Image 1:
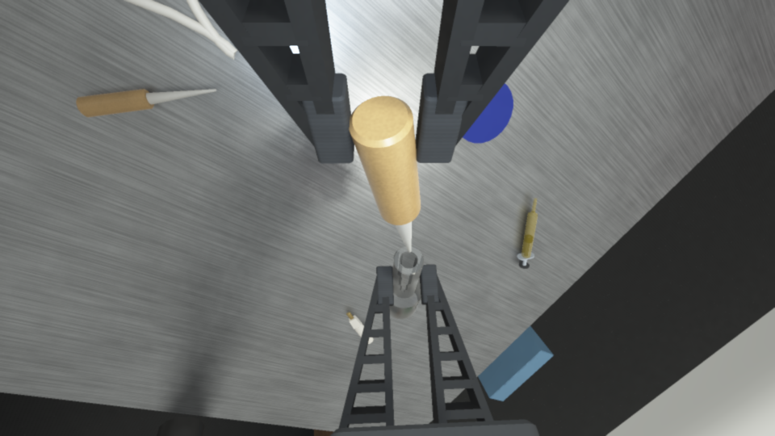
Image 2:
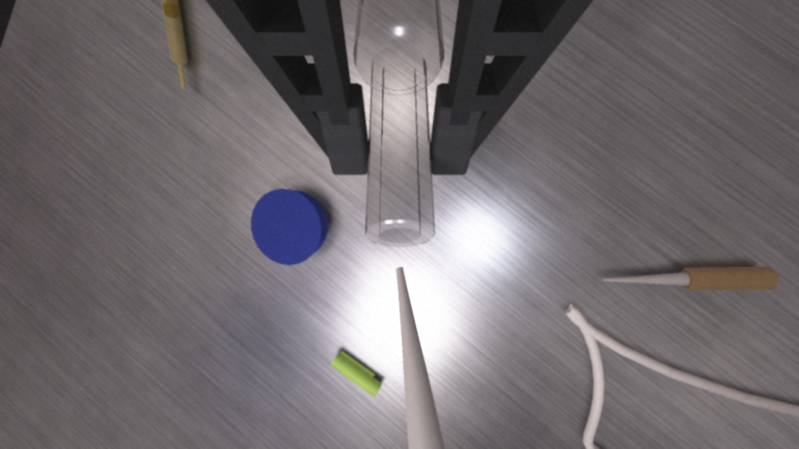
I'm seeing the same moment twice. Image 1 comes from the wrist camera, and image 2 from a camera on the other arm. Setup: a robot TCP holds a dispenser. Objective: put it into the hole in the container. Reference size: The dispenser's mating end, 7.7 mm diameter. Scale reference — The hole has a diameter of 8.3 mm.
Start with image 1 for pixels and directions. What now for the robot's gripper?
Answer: Swing the dispenser's tail end 7 degrees right and 5 degrees farther from the camera, pivoting on its leading end. Shift the dispenser 2.1 mm closer to the camera. Then slide it straight in.
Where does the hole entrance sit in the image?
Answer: (408, 259)
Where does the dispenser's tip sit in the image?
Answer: (409, 250)
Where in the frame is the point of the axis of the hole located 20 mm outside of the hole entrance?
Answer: (411, 242)
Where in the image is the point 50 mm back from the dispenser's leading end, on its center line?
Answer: (398, 199)
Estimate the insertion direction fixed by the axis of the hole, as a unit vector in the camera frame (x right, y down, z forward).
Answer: [-0.01, 0.46, 0.89]
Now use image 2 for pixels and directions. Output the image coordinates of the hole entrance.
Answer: (400, 236)
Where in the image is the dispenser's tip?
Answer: (399, 268)
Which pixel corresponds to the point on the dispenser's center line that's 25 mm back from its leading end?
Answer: (421, 410)
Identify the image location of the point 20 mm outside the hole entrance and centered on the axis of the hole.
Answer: (400, 341)
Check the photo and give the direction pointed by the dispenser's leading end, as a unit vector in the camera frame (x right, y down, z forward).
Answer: [-0.14, -0.89, 0.44]
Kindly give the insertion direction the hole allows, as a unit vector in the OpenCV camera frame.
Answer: [-0.01, -0.92, 0.40]
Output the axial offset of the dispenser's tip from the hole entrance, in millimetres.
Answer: 6.0 mm
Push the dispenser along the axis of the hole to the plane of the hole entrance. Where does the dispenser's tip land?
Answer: (399, 239)
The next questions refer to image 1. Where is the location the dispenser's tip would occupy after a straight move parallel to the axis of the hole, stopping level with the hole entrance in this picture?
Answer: (408, 255)
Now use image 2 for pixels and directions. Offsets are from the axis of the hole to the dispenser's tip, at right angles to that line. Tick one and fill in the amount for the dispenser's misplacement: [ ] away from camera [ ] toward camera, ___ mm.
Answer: Away from camera, 2.1 mm
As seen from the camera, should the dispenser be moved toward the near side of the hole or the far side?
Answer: near
